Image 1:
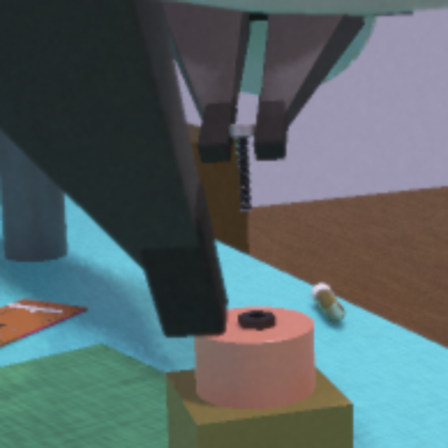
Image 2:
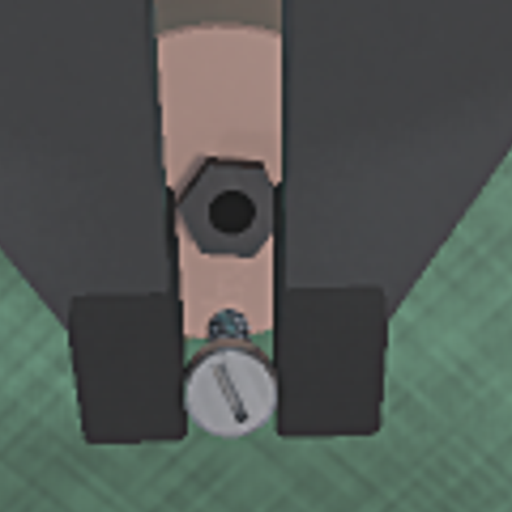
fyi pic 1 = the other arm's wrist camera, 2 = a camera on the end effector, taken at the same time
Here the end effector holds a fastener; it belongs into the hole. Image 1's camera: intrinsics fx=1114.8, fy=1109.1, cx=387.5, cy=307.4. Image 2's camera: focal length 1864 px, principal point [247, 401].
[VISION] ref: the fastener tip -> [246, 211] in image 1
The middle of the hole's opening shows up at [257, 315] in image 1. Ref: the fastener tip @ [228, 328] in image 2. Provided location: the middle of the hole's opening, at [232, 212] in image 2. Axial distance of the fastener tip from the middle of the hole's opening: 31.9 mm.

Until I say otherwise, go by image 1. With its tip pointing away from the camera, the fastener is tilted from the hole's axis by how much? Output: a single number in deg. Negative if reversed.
-11
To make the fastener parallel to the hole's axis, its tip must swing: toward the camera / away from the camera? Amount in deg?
Away, 11°
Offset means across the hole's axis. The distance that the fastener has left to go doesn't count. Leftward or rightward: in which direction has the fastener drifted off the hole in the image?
Leftward
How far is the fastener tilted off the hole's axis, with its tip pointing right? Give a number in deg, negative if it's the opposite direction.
+1
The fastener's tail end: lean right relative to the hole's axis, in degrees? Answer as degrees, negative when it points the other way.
-1
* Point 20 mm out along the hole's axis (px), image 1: [255, 250]
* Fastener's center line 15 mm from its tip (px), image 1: [243, 160]
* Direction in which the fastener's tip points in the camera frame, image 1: [0.04, 0.99, 0.09]
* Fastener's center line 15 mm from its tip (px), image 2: [229, 364]
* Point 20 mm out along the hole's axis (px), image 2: [245, 278]
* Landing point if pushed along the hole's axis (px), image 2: [210, 216]
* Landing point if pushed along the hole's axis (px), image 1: [249, 315]
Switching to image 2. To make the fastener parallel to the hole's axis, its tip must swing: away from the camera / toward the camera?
Toward
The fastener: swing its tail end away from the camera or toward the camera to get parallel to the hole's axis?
Away
